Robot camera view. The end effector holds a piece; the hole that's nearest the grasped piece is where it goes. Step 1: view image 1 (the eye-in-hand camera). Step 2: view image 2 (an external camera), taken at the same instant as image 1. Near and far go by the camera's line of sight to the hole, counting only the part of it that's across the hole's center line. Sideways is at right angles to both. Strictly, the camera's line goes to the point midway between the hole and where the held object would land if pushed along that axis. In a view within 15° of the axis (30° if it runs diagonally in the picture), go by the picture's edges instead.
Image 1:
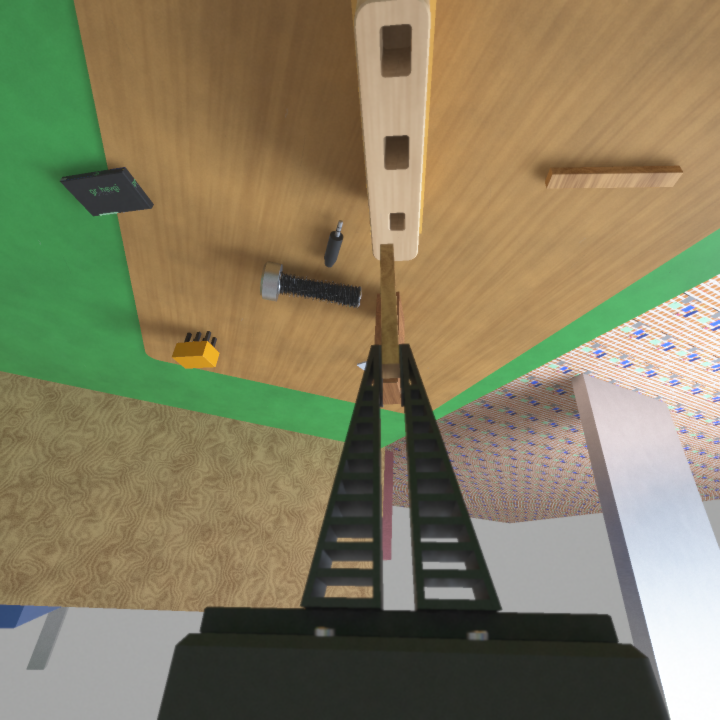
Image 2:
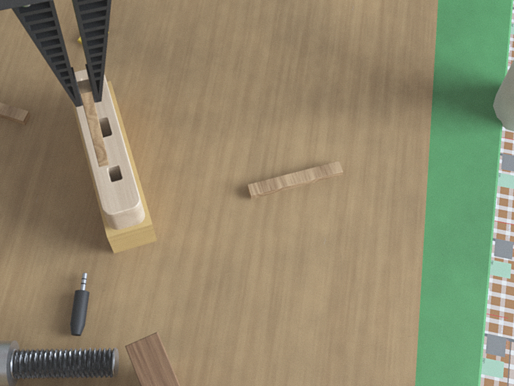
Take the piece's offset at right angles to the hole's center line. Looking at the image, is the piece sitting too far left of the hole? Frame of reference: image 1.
Yes

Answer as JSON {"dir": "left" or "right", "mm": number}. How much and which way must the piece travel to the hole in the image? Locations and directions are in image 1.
{"dir": "right", "mm": 4.6}

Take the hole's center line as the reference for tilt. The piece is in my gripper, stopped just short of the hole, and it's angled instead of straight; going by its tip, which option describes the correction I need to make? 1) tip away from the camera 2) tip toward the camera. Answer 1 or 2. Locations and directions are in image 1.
2

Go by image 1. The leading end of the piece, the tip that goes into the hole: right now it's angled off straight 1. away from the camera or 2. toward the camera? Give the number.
1

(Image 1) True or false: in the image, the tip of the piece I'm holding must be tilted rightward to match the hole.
True
